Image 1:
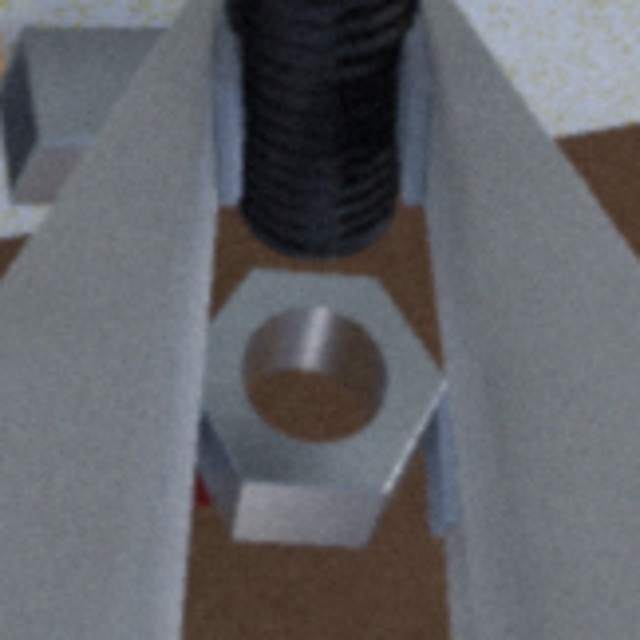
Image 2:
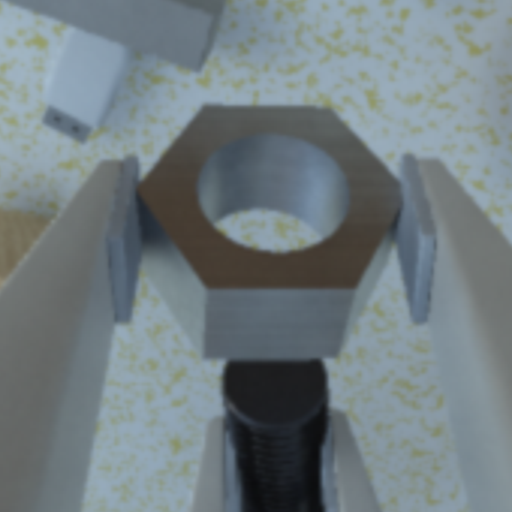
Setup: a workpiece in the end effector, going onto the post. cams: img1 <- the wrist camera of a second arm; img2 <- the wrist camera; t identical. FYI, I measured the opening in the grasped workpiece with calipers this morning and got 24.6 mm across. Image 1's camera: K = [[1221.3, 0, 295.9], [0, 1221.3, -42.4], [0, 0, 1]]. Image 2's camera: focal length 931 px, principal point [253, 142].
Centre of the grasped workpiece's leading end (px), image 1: [315, 372]
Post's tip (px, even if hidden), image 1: [315, 194]
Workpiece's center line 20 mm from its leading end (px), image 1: [300, 430]
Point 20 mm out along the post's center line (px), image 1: [313, 272]
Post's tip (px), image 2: [274, 378]
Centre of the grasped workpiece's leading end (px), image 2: [264, 263]
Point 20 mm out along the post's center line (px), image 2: [271, 326]
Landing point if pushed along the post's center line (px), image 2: [271, 391]
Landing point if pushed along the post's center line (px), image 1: [321, 212]
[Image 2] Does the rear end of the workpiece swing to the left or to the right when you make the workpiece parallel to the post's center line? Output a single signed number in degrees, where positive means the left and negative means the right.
6
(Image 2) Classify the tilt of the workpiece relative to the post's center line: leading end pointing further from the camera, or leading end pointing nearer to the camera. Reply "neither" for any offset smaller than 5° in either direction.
neither
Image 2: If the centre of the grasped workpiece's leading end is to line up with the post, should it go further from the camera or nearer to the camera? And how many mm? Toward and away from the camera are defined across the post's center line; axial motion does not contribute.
Further, 3.1 mm
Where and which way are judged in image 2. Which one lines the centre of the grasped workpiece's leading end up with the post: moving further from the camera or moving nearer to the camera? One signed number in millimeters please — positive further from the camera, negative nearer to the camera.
3.1
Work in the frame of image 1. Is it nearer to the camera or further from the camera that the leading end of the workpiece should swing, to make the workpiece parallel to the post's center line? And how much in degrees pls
Nearer, 2°
